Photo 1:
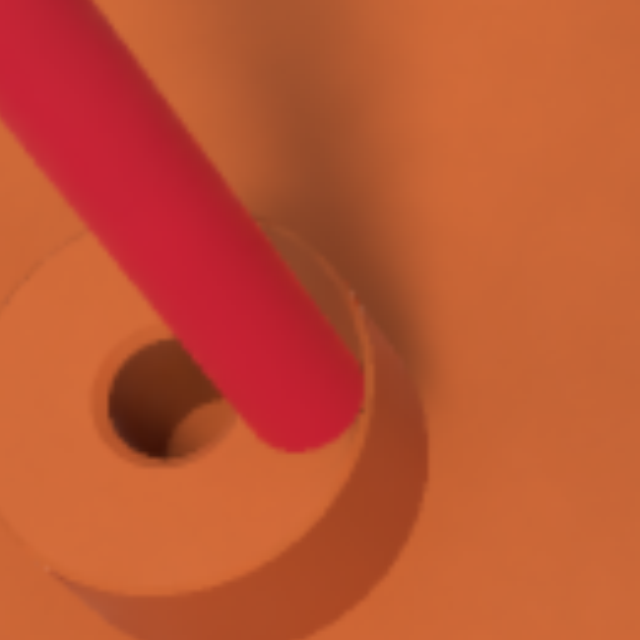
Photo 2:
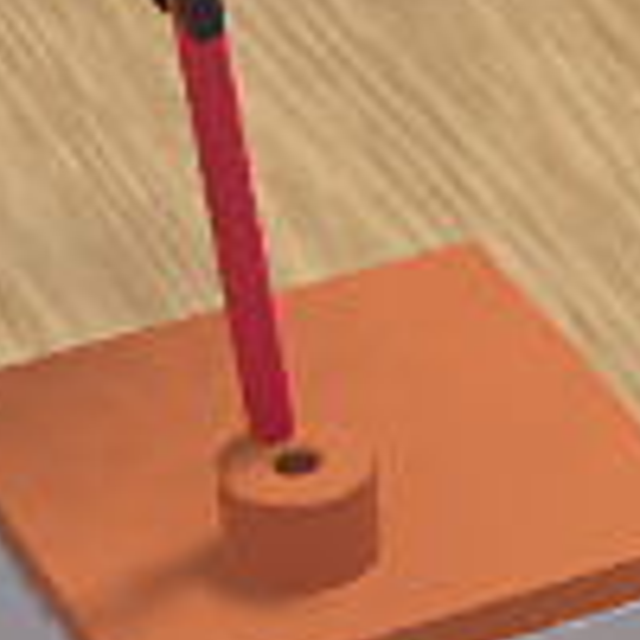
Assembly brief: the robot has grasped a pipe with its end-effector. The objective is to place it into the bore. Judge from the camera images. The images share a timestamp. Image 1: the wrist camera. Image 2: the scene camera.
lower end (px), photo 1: [304, 395]
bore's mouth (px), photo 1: [167, 394]
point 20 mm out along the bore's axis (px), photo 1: [54, 272]
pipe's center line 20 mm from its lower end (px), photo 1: [174, 225]
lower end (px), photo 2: [272, 429]
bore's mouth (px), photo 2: [295, 459]
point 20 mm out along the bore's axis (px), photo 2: [284, 326]
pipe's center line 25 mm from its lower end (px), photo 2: [244, 278]
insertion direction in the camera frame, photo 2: [0.01, 0.80, 0.60]
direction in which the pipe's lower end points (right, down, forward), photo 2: [0.07, 0.71, 0.70]
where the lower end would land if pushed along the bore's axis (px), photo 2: [272, 433]
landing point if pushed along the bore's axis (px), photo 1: [307, 398]

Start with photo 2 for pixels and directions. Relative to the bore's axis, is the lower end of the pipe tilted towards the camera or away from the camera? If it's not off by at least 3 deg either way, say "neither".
away

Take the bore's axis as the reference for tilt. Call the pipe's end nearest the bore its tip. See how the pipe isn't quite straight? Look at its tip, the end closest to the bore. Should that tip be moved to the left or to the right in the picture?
Left

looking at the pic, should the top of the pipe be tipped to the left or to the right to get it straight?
right

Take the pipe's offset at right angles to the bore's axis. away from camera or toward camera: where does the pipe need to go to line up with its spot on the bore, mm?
toward camera, 6.5 mm

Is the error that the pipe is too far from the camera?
Yes
